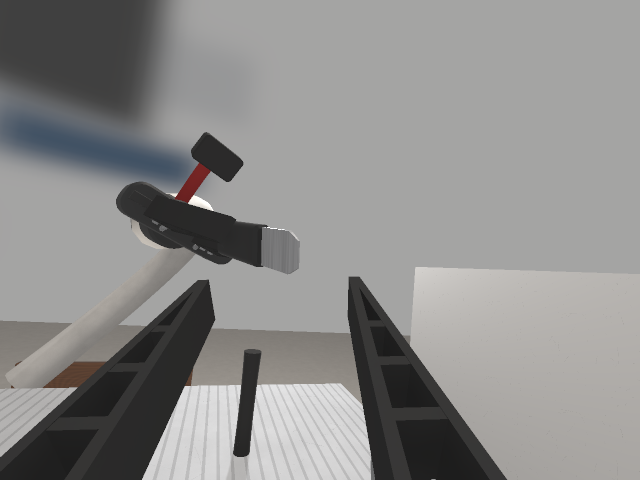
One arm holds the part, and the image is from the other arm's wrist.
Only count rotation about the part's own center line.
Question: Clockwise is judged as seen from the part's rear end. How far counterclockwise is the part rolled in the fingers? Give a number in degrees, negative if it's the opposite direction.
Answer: -32
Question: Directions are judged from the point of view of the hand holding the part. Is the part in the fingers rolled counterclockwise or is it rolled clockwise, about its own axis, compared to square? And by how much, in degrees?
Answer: 32° clockwise
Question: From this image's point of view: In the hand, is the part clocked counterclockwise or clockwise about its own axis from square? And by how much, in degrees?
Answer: 32° counterclockwise
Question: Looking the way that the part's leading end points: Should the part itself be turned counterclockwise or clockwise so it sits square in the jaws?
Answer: counterclockwise
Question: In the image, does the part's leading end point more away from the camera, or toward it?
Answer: toward
